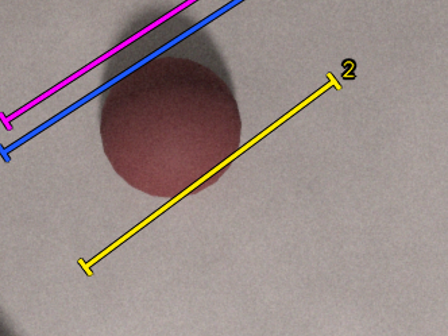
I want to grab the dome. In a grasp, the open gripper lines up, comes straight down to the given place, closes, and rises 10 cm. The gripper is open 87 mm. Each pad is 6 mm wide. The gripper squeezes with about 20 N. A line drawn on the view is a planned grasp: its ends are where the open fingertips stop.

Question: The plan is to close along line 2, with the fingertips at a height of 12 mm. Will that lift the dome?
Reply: No
